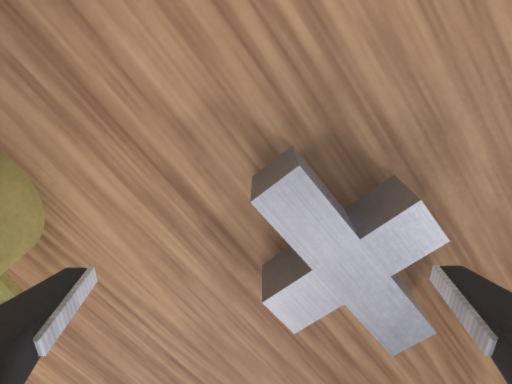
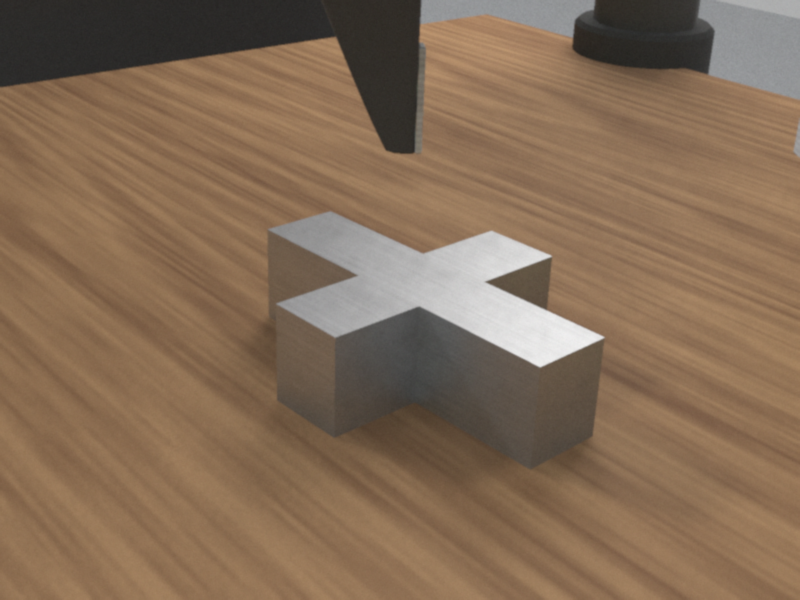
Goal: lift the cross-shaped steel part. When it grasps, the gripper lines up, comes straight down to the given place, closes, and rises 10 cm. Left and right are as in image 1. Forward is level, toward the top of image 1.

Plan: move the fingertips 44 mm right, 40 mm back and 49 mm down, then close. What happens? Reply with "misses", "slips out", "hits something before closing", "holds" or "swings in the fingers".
misses

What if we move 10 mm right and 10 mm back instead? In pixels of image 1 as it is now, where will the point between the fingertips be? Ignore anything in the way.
[295, 301]

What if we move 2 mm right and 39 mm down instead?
[267, 212]

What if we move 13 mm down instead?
[262, 248]
